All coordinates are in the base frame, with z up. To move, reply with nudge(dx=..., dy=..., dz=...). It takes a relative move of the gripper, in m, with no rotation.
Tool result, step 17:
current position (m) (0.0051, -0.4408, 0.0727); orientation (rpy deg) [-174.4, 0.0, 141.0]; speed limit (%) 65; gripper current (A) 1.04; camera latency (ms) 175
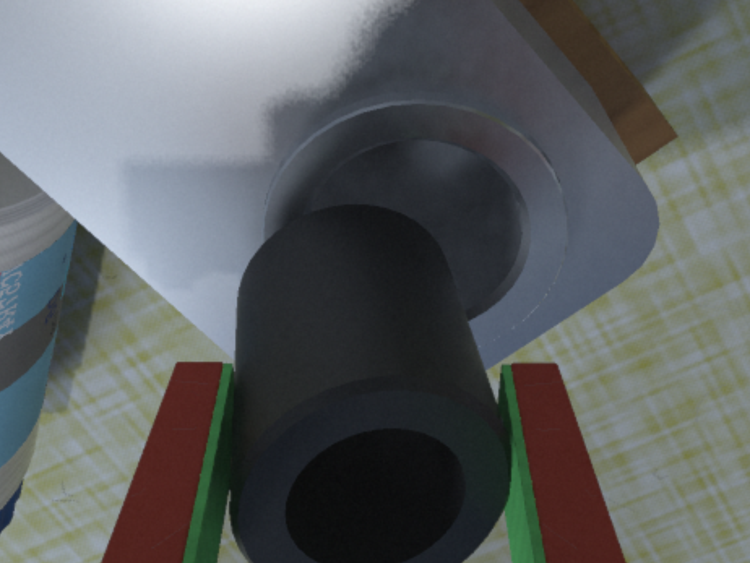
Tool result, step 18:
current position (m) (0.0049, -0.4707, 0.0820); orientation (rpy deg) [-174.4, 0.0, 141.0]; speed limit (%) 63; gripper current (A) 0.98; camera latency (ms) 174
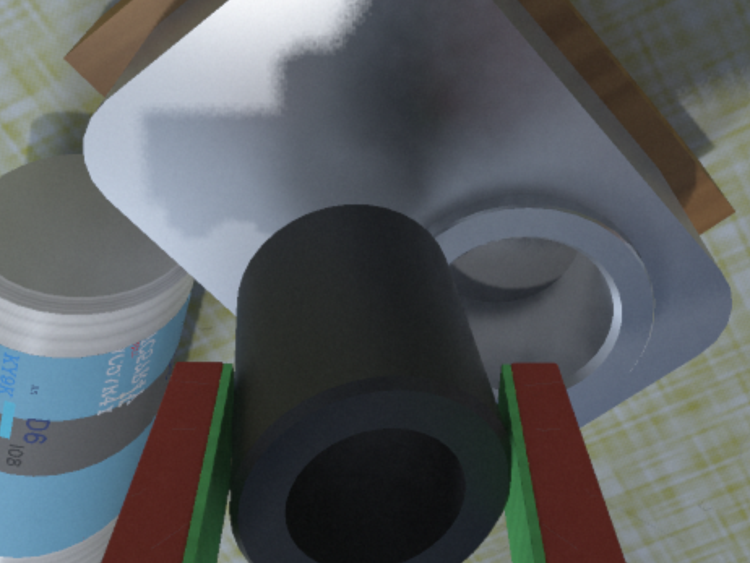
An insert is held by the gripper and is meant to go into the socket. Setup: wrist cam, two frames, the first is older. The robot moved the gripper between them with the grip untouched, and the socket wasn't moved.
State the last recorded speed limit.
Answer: 63%
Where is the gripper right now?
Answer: (0.0049, -0.4707, 0.0820)
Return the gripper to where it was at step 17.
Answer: nudge(dx=0.0002, dy=0.0299, dz=-0.0093)
